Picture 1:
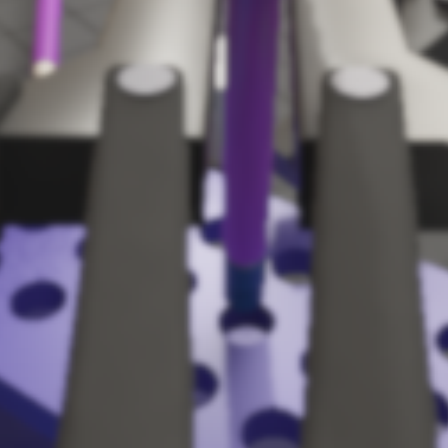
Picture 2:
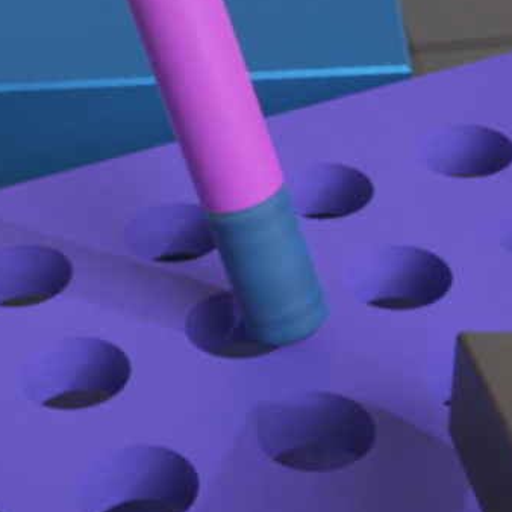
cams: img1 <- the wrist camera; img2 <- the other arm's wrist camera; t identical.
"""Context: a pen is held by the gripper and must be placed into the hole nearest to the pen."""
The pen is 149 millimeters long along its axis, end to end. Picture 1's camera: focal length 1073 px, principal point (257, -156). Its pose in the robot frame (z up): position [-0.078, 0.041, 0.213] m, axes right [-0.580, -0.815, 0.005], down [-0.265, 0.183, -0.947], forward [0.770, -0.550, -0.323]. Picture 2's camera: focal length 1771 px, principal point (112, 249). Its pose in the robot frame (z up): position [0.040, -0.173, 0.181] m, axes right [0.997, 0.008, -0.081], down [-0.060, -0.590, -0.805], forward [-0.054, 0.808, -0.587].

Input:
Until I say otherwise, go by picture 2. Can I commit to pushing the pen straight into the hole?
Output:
Not yet. Tilt the pen's top 15° right and 9° closer to the camera, pivoting on its bottom. Shift the pen 4.7 mm left and 2.3 mm farther from the camera. Then guide it straight in.
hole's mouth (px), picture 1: (246, 321)
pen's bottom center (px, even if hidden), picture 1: (243, 294)
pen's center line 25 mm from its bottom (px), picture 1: (246, 208)
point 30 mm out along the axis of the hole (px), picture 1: (246, 171)
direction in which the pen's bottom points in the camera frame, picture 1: [-0.03, 0.80, 0.59]
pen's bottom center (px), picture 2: (290, 329)
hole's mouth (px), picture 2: (239, 323)
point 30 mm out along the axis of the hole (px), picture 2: (226, 43)
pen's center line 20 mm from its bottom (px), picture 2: (223, 139)
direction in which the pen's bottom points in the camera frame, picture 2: [0.33, 0.84, 0.42]
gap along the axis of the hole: 1.0 mm
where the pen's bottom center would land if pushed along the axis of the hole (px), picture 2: (291, 337)
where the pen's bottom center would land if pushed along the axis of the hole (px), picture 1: (243, 299)
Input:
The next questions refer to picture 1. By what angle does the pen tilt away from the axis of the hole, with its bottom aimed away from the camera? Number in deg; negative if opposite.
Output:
+18
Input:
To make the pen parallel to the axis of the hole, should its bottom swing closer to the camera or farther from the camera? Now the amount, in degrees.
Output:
18° closer
